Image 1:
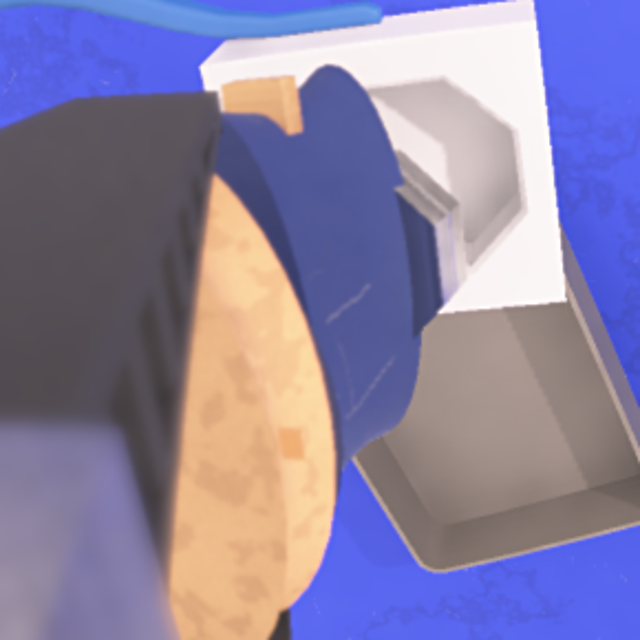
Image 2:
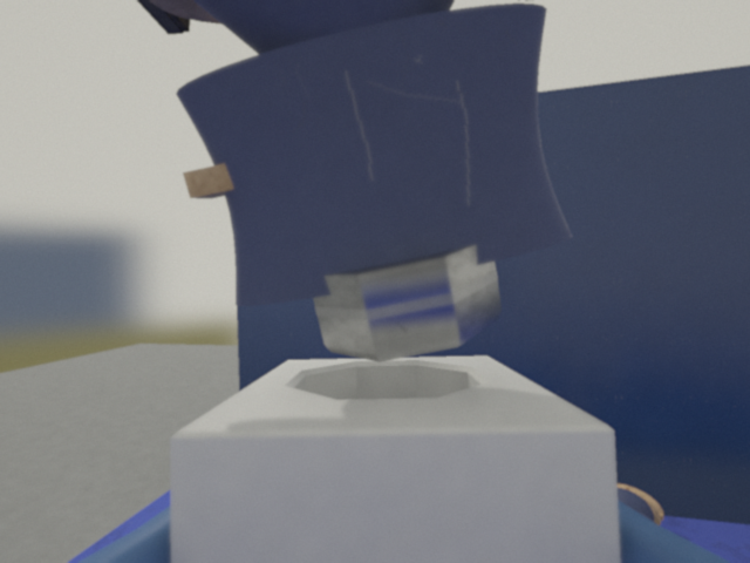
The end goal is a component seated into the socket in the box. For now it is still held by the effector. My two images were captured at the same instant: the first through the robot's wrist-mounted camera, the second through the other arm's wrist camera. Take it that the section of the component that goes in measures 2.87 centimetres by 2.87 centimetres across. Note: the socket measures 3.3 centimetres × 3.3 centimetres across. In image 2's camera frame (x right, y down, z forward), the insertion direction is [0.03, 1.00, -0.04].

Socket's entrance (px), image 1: (415,183)
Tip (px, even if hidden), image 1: (379,239)
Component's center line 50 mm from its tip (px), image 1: (213,372)
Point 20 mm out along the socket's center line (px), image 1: (403,239)
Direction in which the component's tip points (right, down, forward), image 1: [0.34, -0.30, 0.89]
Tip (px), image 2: (411,325)
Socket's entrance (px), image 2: (386,375)
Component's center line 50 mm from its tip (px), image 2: (349,13)
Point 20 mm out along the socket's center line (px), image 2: (383,268)
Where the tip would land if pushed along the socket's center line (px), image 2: (412,381)
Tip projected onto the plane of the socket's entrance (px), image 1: (386,212)

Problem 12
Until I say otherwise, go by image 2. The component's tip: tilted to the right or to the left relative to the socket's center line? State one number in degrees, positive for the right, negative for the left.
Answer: 10

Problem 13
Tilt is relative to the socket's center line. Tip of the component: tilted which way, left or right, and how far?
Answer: 10° to the right

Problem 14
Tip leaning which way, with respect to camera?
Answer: Away from the camera.

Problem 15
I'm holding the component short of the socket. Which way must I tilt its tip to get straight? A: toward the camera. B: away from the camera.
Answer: A

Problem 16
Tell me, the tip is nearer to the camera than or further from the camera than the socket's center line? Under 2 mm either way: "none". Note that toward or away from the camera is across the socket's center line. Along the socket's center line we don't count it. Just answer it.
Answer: Nearer

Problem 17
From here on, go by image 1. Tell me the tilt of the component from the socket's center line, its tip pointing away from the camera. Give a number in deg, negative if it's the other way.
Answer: 4
